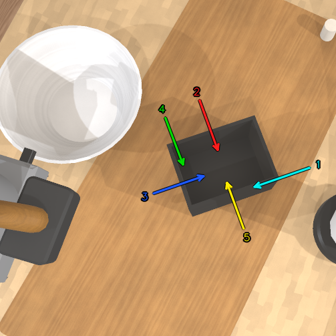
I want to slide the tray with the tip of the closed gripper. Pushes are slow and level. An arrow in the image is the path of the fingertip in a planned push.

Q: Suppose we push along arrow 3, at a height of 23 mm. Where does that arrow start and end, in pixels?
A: From [153, 193] to [203, 176]

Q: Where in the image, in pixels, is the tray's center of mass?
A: [222, 169]

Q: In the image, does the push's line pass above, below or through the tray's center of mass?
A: Through it

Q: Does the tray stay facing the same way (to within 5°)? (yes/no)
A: yes
